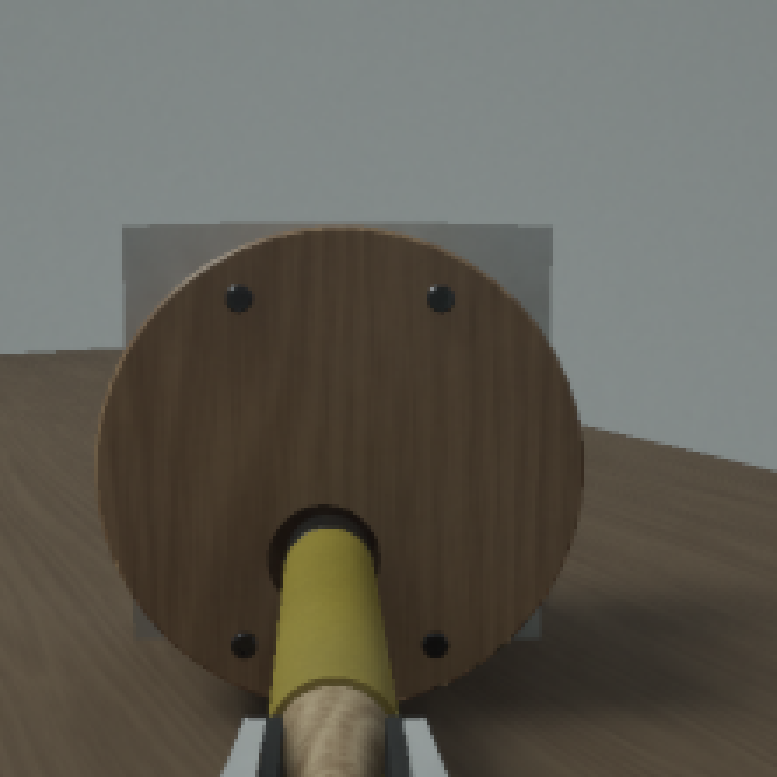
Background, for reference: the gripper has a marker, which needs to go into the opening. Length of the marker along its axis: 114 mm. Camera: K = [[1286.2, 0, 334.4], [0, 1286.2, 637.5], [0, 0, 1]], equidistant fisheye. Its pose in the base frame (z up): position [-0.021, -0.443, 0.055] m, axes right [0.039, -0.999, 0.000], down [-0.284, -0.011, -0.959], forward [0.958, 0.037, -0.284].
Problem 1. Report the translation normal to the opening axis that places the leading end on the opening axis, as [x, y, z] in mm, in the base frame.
[0.0, 0.7, -1.0]
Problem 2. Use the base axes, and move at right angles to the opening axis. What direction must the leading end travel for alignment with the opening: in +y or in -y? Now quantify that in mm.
+y, 0.7 mm
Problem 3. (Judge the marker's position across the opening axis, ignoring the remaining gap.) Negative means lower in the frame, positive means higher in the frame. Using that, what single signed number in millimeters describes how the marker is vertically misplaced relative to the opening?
+1.0 mm
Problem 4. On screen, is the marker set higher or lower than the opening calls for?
higher
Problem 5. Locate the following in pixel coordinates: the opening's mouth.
[324, 560]
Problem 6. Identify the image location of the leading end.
[328, 554]
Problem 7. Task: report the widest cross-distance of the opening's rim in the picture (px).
113 px
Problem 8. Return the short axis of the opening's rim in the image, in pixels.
109 px
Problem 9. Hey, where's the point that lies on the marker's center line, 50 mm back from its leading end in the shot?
[331, 644]
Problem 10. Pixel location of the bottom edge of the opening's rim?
[324, 614]
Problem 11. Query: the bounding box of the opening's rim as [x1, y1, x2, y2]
[268, 504, 380, 614]
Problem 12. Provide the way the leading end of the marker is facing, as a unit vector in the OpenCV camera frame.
[-0.01, -0.29, 0.96]
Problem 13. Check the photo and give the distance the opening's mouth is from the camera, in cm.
21.2 cm
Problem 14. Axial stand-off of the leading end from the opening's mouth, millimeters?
Unclear when looking along the axis: probably 0 to 12 mm. A look from the side would help.
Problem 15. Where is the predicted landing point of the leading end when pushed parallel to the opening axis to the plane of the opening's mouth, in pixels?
[328, 554]
